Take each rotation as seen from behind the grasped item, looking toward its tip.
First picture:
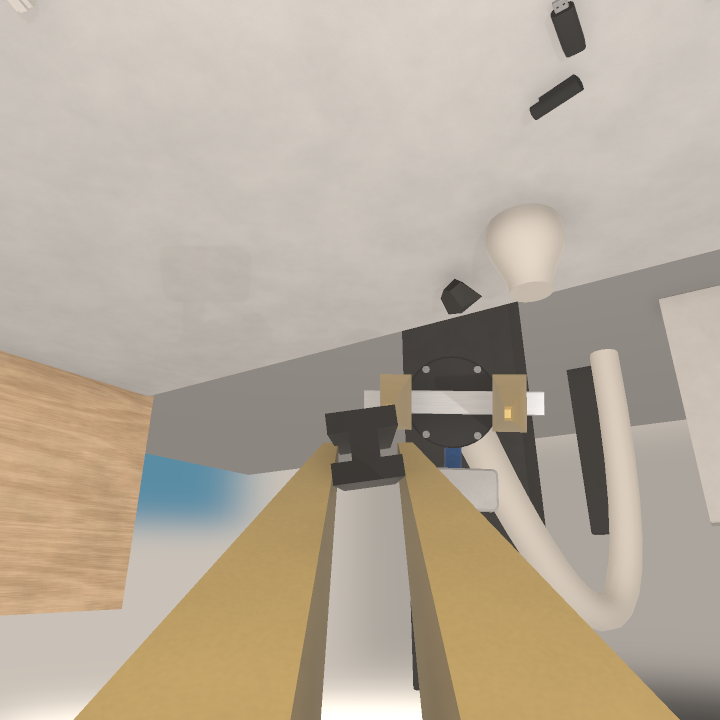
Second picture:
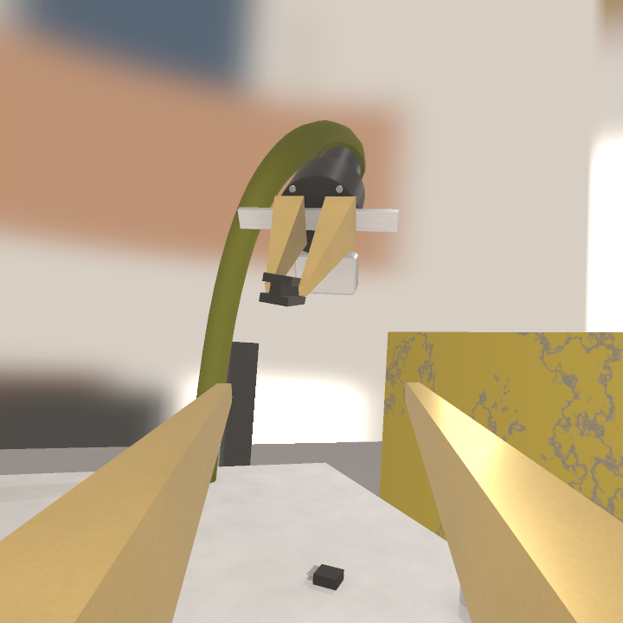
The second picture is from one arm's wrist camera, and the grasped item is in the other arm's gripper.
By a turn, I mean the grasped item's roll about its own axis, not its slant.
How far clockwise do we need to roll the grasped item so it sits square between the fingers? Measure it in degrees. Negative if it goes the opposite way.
+7

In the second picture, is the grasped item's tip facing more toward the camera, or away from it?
Toward
